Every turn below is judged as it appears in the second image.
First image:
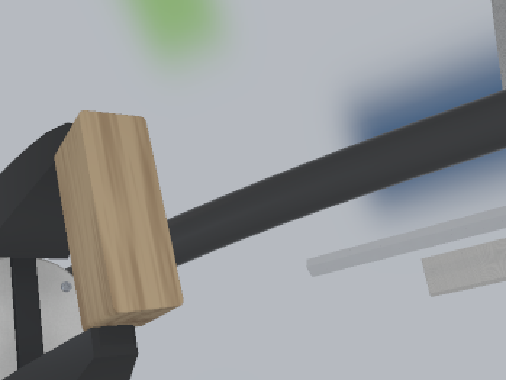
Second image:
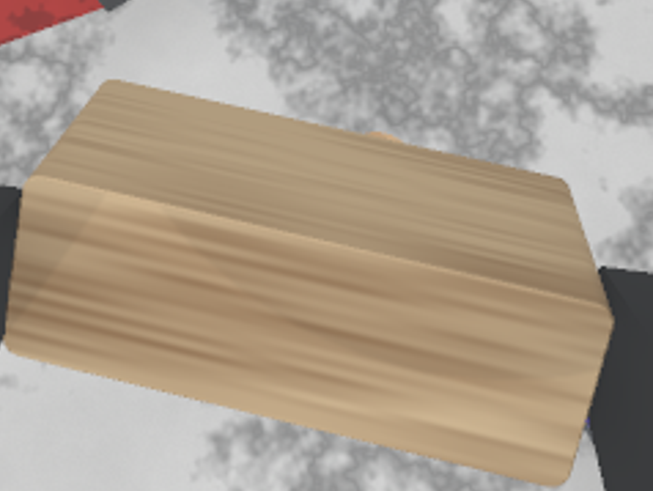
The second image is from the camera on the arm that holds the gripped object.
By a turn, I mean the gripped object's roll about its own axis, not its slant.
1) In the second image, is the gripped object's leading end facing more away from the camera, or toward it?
away
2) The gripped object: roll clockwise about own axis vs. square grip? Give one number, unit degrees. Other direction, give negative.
4.1
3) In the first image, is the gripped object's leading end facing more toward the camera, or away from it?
toward
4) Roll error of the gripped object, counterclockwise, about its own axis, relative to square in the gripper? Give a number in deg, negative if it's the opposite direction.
-4.1
